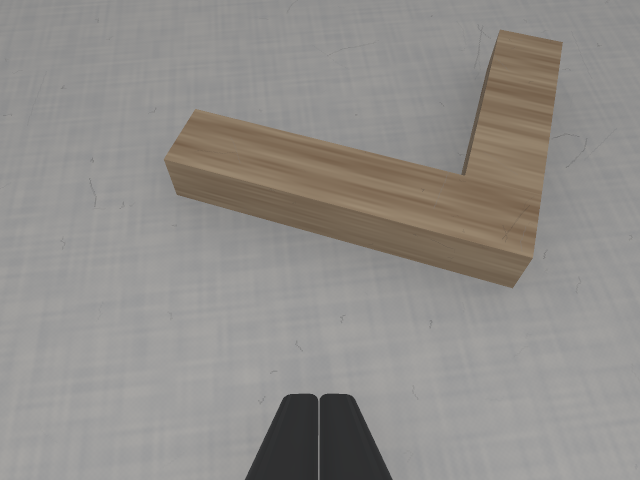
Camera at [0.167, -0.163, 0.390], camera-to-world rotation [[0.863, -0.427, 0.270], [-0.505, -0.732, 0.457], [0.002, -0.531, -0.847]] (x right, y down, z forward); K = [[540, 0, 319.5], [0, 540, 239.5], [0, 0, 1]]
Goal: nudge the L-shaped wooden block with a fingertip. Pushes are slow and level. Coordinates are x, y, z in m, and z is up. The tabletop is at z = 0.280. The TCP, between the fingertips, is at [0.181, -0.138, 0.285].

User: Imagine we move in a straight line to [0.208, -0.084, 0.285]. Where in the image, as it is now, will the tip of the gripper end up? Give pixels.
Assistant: [300, 162]

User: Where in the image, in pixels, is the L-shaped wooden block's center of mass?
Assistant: [415, 164]

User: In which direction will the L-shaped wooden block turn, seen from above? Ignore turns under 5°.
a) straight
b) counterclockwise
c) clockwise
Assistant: c

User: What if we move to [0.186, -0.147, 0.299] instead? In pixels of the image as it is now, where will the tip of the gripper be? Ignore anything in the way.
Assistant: [369, 409]

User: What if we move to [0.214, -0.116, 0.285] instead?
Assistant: [391, 244]
